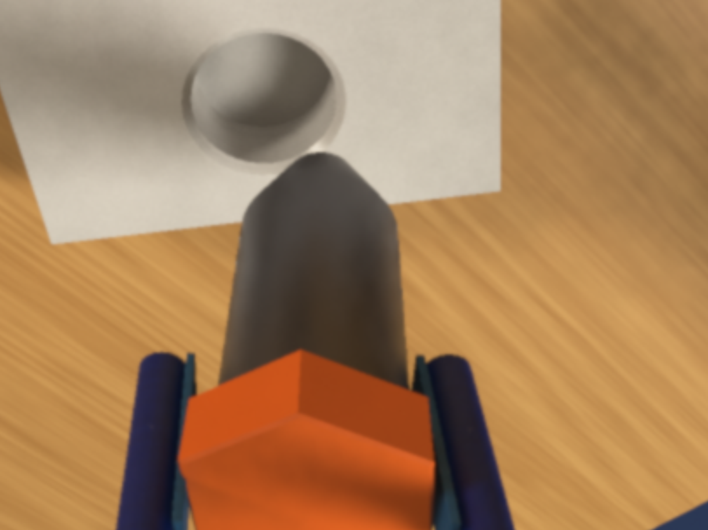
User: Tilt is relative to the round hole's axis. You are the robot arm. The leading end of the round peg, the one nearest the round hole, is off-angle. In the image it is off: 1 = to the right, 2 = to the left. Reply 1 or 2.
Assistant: 1

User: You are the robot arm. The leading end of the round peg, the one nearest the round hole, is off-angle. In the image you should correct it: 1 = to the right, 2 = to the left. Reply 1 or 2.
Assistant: 2

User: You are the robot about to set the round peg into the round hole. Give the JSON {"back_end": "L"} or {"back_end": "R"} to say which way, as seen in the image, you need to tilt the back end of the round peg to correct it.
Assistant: {"back_end": "R"}

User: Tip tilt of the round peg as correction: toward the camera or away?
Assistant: As correction, the tip should be tilted 3° away from the camera.

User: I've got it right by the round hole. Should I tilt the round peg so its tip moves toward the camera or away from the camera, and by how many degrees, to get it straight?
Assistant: Tip away from the camera, 3°

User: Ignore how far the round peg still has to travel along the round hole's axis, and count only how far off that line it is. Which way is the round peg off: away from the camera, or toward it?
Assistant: away

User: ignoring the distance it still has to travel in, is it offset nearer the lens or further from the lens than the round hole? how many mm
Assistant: further from the lens, 8 mm

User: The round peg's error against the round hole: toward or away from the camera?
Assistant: Away

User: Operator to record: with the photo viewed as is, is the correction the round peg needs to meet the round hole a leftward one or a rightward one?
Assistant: Leftward

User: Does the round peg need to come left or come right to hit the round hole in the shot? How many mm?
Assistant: Left, 11 mm
